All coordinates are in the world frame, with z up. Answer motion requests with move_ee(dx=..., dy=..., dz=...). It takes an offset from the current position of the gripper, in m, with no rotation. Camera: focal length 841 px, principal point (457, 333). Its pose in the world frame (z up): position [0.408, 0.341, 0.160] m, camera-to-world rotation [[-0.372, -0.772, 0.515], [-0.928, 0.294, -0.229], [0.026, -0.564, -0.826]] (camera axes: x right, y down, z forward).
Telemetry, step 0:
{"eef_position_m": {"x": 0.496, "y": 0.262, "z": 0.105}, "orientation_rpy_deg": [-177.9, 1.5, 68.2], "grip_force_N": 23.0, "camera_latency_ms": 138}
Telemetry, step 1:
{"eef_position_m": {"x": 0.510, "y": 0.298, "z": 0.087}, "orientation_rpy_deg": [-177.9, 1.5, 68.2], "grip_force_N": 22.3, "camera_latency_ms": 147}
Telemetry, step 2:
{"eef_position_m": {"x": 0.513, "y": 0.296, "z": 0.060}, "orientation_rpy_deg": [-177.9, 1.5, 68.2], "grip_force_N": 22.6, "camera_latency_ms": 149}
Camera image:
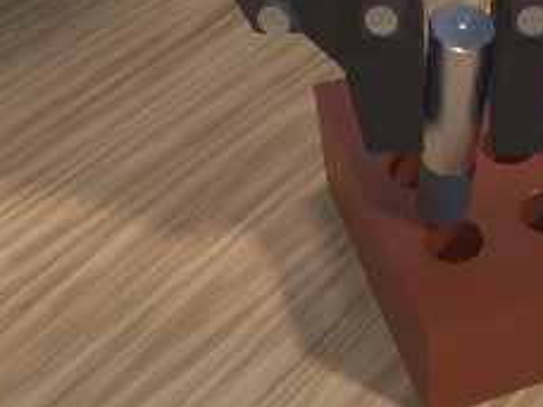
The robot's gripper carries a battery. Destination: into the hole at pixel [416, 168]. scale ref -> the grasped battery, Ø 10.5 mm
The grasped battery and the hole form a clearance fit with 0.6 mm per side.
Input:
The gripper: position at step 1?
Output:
{"x": 0.510, "y": 0.298, "z": 0.087}
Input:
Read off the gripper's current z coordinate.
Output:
0.060 m
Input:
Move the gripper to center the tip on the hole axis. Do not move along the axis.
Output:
move_ee(dx=0.014, dy=0.000, dz=0.000)
